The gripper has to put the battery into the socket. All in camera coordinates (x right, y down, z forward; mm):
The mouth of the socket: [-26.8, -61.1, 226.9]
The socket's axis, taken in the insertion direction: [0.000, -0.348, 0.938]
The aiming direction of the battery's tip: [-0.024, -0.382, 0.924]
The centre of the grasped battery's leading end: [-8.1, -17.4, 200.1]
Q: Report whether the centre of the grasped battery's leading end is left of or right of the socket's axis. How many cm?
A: Right, 1.9 cm
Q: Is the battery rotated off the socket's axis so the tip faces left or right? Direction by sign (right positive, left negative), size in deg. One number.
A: -1.4
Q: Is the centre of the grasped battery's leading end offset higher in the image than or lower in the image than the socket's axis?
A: Lower
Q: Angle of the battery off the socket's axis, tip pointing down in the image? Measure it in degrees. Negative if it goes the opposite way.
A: -2.1
